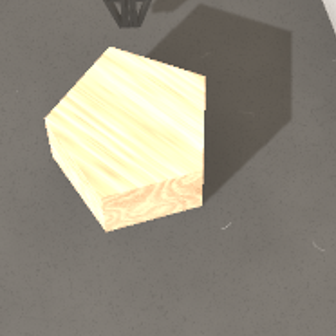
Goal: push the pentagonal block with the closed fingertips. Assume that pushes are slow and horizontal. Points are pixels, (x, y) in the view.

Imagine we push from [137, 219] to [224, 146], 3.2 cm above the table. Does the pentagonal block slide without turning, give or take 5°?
No.
